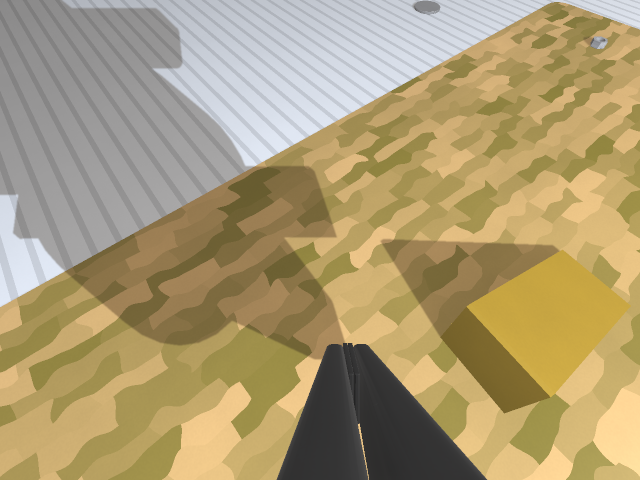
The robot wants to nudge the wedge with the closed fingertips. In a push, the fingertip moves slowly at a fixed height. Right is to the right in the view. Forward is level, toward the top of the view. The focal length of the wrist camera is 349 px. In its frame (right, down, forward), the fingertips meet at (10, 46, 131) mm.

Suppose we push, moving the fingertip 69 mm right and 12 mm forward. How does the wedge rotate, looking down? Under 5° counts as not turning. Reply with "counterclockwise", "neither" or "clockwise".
neither
